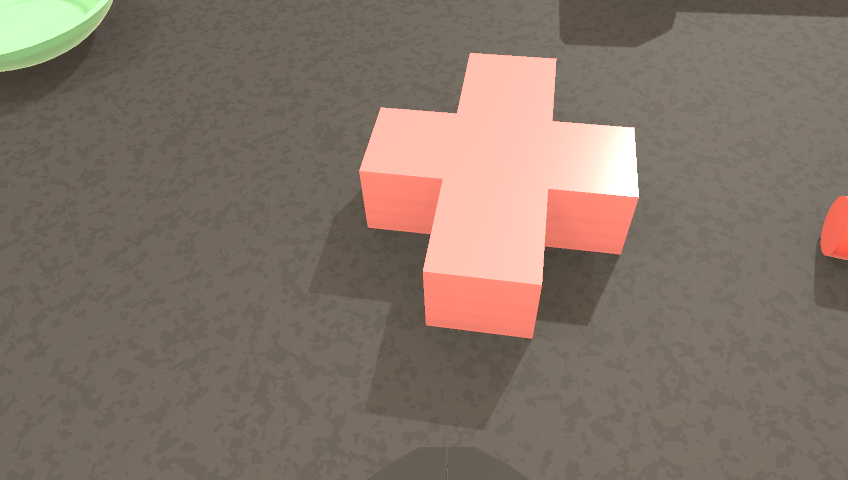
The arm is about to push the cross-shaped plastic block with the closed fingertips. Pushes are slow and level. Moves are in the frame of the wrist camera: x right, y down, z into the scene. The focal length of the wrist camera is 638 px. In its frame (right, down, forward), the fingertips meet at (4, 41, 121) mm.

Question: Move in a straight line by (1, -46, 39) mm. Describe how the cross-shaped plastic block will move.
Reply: It slides, and turns clockwise by about 5° (seen from above).

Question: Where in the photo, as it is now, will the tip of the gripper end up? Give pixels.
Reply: (446, 221)
